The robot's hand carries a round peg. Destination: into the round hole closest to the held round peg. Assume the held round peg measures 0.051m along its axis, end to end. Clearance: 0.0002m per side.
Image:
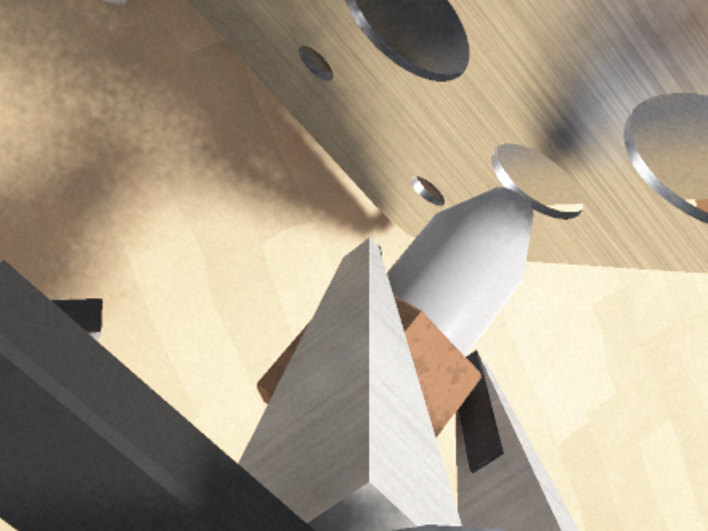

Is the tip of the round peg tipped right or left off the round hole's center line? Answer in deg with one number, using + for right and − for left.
0.0
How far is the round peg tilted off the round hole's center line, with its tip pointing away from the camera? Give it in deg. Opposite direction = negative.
0.0
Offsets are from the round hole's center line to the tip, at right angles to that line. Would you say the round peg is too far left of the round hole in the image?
Yes
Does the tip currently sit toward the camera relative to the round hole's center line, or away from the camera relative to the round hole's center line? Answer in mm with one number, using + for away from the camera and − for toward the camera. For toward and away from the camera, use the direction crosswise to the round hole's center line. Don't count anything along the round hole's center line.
-0.5
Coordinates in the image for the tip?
(513, 203)
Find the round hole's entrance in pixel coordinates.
(535, 182)
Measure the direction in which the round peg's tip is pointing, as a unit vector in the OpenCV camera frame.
[0.63, -0.71, 0.32]
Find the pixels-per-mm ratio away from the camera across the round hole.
2.8
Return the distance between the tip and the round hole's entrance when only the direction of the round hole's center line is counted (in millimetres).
6.0
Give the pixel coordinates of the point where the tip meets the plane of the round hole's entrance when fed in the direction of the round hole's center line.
(532, 178)
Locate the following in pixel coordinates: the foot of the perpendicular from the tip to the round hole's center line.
(516, 207)
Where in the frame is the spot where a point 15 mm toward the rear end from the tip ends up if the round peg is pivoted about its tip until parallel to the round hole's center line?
(461, 268)
